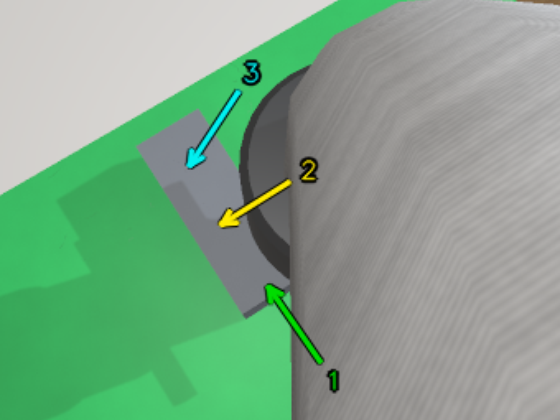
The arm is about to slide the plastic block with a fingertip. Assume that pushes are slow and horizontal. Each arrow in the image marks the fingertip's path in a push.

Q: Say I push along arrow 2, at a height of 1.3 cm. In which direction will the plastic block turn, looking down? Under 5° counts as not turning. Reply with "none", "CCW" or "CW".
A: none
